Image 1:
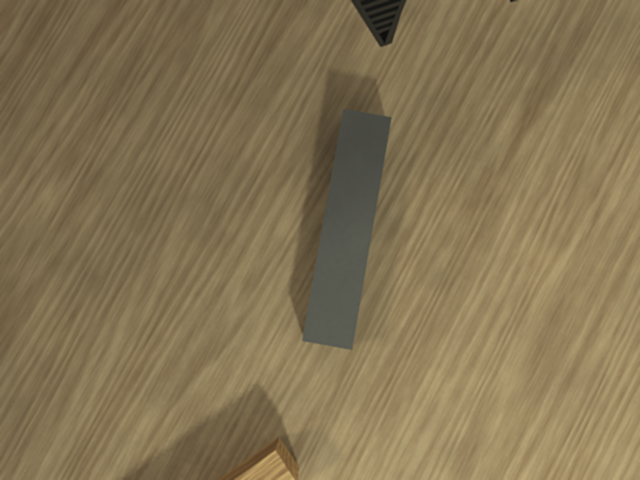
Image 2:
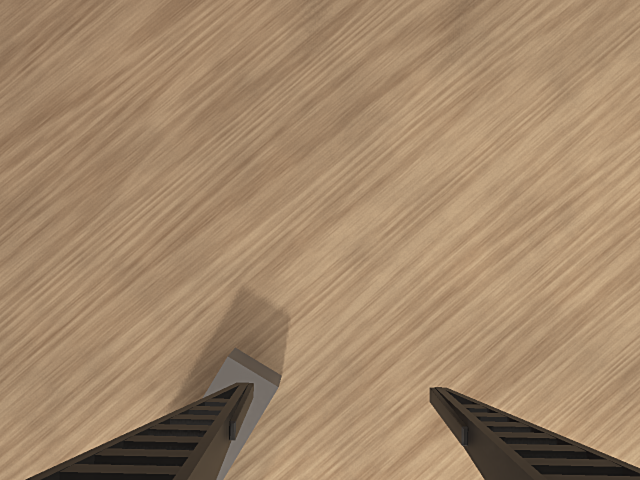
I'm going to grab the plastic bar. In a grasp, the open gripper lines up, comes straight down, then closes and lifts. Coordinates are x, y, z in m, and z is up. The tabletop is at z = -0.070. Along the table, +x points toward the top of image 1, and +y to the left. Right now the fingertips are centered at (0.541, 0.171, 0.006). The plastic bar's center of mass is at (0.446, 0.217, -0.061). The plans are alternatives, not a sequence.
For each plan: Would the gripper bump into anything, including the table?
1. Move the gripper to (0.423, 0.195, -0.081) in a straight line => Yes
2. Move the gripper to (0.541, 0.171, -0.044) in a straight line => No
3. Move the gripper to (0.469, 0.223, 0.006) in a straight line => No
